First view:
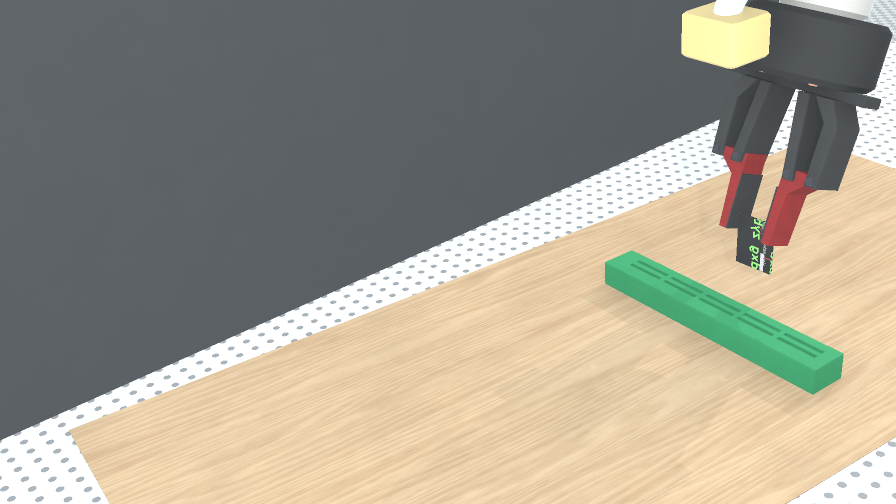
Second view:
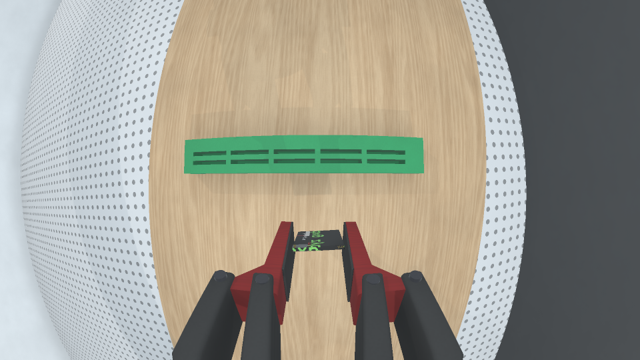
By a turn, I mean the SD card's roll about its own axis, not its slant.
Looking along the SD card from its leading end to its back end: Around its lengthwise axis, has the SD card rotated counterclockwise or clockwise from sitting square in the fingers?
Clockwise
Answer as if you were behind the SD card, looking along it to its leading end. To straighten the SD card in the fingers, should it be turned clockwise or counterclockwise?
Clockwise
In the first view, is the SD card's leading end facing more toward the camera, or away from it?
Away
